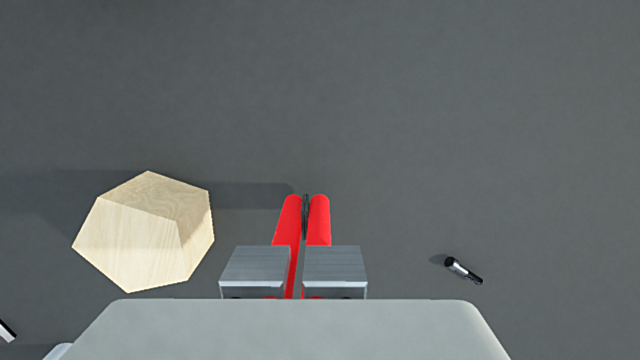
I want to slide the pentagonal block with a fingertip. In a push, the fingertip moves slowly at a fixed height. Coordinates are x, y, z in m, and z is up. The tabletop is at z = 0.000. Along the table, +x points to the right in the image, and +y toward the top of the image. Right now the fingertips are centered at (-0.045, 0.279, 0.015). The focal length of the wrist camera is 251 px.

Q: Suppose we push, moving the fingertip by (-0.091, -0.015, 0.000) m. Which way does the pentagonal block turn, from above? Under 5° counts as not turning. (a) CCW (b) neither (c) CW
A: b

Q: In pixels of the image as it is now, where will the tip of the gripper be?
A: (168, 227)

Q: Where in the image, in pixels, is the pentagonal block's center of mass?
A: (154, 230)
